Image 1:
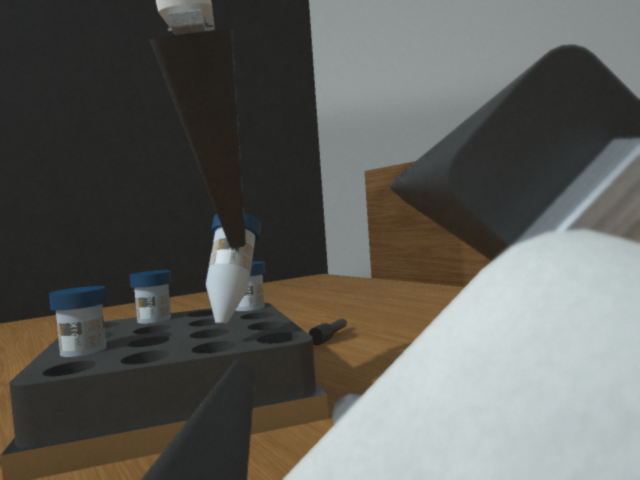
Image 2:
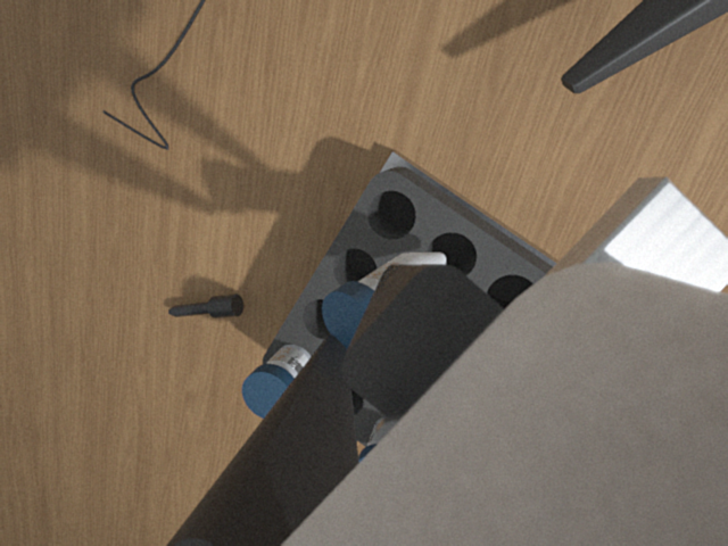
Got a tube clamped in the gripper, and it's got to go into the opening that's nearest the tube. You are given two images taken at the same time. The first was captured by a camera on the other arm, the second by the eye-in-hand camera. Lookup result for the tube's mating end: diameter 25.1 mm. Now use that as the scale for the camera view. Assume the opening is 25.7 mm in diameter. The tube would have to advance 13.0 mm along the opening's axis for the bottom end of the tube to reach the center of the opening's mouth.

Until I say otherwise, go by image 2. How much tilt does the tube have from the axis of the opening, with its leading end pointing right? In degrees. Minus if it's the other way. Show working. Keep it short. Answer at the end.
Leading end at (440, 258)
50 mm back along its center line: (376, 306)
If it were straight, that would be at (427, 293)
The difference has a component of 47.2 px left
At about 2.51 px/mm, that's 47.2 / 2.51 = 18.8 mm
Its back end leans asin(18.8 / 50) = 22° that way, so its leading end points right
Answer: 22
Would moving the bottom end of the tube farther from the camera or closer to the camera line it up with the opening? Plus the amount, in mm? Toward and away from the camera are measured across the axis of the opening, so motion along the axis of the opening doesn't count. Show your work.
Image 2: leading end at (440, 258), opening at (451, 256)
Image 1: leading end at (221, 323), opening at (214, 347)
Let g be the gap along the axis, d the offset away from image 2's camera, and s the offset to the right in image 2
s ≈ -4.8 mm
In image 2 it looks 2.1 mm out along the axis: 0.27 g + 0.96 d + 0.04 s = 2.1
In image 1 it looks 12.7 mm out along the axis: 0.97 g + 0.23 d - 0.09 s = 12.7
Solving: g = 12.9 mm, d = -1.3 mm
Answer: 1.3 mm farther
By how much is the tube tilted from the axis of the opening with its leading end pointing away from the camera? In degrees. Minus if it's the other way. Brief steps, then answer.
Leading end at (440, 258)
50 mm back along its center line: (376, 306)
If it were straight, that would be at (427, 293)
The difference has a component of 34.4 px farther from the camera
At about 2.3 px/mm, that's 34.4 / 2.3 = 15.0 mm
Its back end leans asin(15.0 / 50) = 17° that way, so its leading end points closer to the camera
Answer: -17
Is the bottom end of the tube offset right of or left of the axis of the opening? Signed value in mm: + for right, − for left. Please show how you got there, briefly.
Leading end at (440, 258), opening at (451, 256)
Gap along the axis ≈ 13.0 mm
Pushed straight in, it lands at (442, 251)
Its miss has a component of 9.5 px left
Scale that way ≈ 1.97 px/mm
Offset = 9.5 / 1.97 = 4.8 mm
Answer: -4.8
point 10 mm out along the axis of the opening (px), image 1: (212, 330)
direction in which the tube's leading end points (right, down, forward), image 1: [-0.07, 0.91, -0.42]
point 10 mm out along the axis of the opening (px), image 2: (449, 262)
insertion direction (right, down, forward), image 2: [0.26, -0.30, 0.92]
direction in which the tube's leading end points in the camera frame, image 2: [0.65, -0.42, 0.64]
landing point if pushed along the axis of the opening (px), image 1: (222, 345)
